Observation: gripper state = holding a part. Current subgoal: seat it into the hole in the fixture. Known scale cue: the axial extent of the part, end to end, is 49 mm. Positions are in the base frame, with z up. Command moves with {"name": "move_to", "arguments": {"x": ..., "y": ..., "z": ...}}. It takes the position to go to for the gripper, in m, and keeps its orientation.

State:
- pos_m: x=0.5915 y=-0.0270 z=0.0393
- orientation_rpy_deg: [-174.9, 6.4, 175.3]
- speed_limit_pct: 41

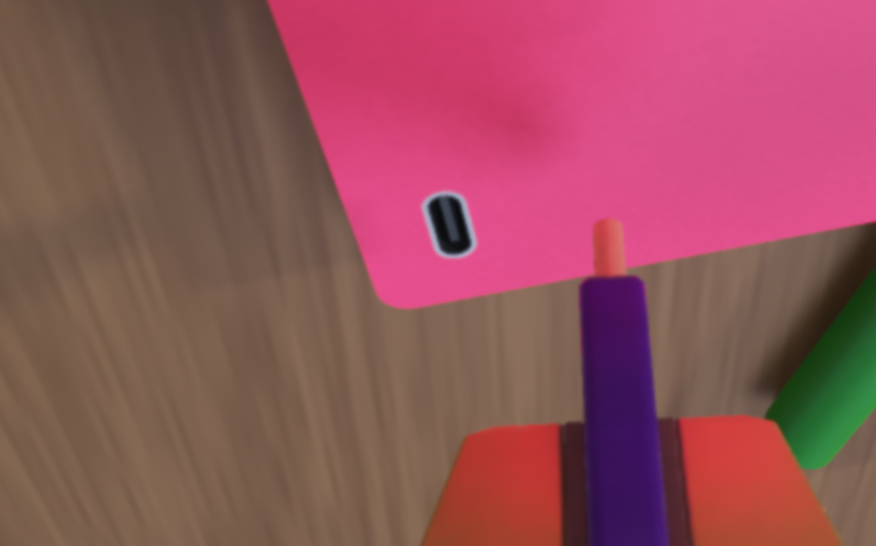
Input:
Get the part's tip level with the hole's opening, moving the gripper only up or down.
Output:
{"name": "move_to", "arguments": {"x": 0.5915, "y": -0.0270, "z": 0.0281}}
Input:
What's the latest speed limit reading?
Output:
41%
